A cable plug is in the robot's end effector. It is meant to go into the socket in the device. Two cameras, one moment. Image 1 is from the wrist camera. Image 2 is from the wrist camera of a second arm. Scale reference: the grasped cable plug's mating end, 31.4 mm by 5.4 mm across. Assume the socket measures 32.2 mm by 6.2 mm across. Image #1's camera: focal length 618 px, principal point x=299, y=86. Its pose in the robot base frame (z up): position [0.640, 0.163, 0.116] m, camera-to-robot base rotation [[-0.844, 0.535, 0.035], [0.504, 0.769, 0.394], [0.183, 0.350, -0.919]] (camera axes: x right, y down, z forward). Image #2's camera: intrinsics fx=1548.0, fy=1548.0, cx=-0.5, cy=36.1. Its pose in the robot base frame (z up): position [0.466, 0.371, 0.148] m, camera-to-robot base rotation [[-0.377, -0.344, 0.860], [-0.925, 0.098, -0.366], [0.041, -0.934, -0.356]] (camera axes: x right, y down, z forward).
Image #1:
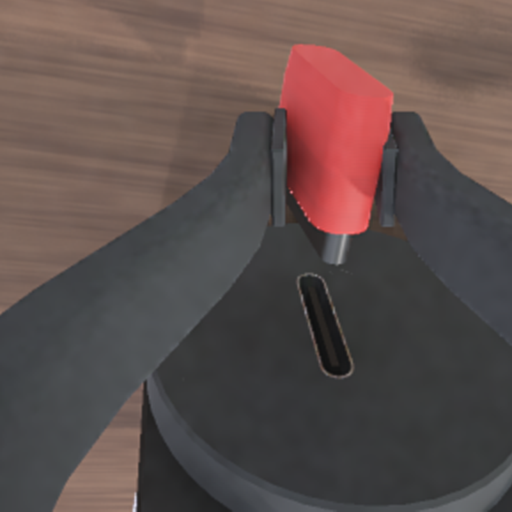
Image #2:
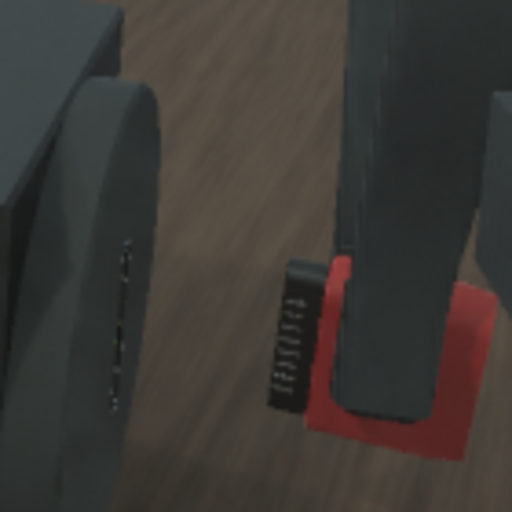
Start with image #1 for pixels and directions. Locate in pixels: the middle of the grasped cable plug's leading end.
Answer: x=308, y=220
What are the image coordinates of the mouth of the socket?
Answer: x=322, y=320
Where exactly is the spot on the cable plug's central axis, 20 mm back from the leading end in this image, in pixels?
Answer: x=325, y=131
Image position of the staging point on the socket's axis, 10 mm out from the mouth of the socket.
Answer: x=328, y=283
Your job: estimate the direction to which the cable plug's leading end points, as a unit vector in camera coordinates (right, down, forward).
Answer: [-0.17, 0.94, 0.29]
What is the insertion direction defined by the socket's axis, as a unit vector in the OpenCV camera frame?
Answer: [-0.10, 0.94, 0.34]
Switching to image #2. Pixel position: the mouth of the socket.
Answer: x=120, y=328
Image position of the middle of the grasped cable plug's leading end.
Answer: x=278, y=333
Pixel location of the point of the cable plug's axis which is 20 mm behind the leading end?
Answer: x=397, y=361
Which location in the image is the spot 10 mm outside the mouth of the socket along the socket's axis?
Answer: x=178, y=338
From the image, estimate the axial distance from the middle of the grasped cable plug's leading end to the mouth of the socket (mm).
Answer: 26.2
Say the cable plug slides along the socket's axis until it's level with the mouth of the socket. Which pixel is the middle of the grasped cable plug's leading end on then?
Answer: x=127, y=307
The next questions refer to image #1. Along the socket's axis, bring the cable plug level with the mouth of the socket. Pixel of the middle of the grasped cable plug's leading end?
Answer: x=295, y=323
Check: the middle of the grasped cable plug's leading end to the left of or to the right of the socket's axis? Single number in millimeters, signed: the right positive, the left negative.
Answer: -5.9
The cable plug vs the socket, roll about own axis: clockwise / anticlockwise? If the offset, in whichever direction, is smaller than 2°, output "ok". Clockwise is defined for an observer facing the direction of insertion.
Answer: anticlockwise
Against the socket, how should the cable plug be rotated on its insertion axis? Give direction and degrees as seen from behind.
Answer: Clockwise 9°
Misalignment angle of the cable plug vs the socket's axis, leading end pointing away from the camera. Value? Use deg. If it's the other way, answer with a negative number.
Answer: -3
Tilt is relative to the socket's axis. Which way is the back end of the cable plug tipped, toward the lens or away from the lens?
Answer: Away from the lens
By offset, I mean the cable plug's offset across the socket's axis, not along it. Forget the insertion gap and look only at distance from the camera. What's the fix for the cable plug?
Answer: Move it away from the camera.
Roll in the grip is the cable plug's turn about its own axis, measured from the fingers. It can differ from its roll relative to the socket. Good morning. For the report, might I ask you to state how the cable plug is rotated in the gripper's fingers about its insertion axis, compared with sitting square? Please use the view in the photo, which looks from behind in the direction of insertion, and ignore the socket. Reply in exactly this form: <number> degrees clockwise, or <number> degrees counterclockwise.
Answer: 20 degrees counterclockwise
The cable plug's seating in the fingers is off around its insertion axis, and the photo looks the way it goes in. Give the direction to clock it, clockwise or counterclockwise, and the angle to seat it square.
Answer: clockwise, 20°
